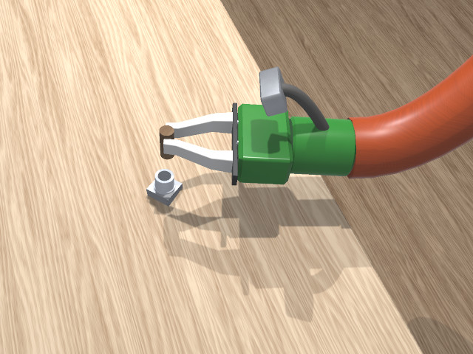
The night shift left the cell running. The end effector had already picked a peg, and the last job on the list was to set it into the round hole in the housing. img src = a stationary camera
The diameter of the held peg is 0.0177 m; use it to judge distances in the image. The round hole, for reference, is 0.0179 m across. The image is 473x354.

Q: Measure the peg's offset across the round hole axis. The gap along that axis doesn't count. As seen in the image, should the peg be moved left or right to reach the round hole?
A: Left
